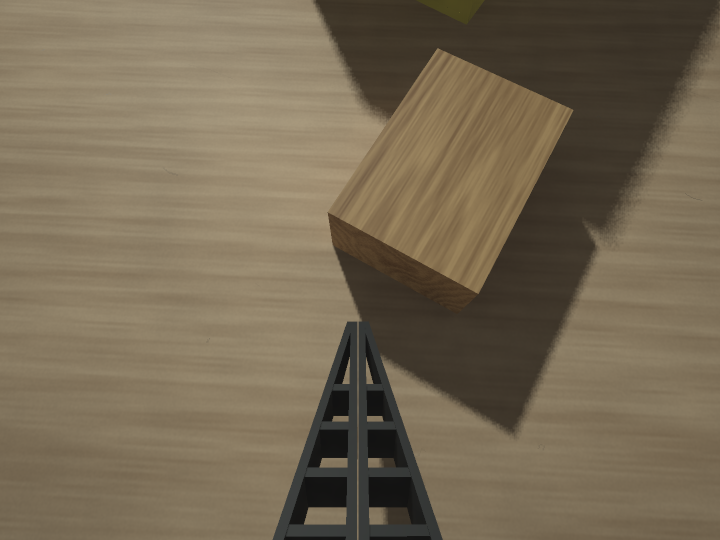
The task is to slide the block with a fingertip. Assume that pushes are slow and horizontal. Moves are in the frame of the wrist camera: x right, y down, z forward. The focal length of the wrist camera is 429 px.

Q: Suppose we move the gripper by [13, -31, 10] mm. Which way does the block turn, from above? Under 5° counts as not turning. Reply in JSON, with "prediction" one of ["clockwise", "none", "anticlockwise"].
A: {"prediction": "clockwise"}
